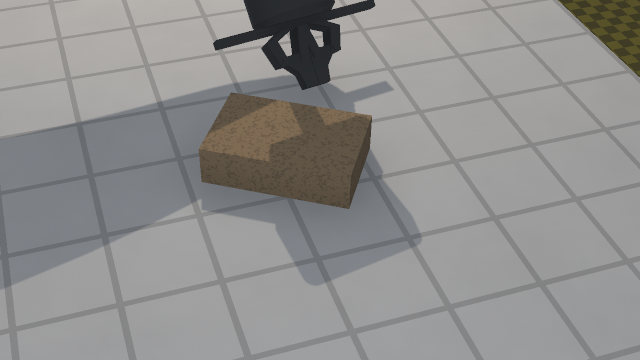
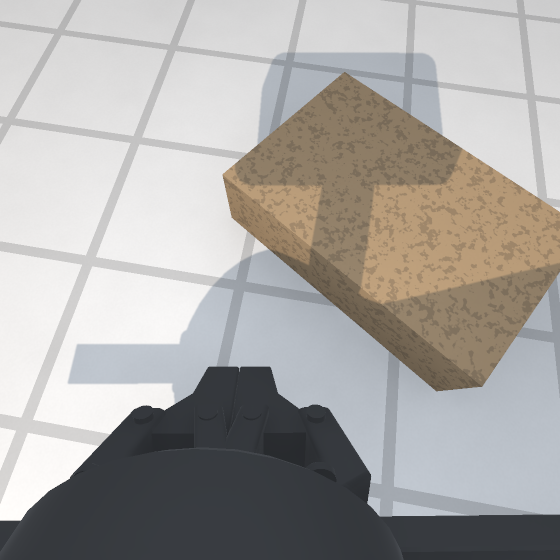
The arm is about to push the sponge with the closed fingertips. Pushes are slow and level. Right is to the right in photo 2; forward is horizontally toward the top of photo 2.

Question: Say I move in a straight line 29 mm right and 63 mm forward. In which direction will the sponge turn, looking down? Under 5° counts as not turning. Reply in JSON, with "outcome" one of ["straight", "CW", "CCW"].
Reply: {"outcome": "CW"}

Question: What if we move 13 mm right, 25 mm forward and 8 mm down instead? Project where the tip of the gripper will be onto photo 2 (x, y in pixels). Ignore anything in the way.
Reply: (283, 309)
